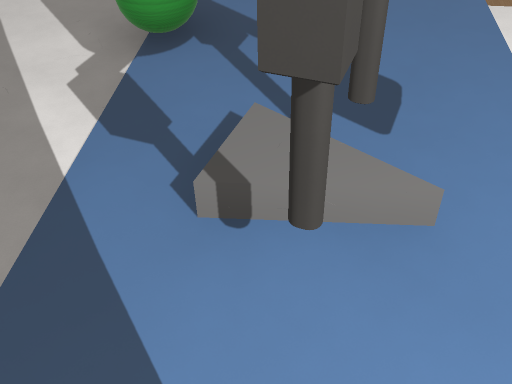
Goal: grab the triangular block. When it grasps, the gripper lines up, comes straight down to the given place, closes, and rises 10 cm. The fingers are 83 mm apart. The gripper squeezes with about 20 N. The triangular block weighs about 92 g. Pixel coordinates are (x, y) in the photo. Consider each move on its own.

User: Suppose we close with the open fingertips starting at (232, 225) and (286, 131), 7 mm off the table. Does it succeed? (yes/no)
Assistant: yes

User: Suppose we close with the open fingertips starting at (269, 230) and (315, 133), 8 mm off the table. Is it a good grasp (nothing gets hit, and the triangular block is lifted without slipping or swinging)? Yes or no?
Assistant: Yes

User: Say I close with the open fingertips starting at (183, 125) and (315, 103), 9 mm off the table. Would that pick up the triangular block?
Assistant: No.

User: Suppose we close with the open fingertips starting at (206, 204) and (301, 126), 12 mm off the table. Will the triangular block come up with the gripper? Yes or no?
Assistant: Yes

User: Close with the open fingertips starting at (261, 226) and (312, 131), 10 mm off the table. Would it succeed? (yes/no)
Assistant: yes

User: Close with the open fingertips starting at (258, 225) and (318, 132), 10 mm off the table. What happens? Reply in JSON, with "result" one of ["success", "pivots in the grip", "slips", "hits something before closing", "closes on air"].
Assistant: {"result": "success"}

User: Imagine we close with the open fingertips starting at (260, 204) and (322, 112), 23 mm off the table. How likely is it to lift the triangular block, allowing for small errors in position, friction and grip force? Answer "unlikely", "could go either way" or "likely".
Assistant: unlikely

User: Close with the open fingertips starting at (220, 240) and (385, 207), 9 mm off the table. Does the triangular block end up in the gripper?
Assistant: No

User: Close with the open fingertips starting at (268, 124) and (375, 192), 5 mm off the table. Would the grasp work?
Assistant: No.

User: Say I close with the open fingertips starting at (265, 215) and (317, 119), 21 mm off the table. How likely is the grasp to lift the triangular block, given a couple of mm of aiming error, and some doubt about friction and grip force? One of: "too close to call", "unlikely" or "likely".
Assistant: too close to call
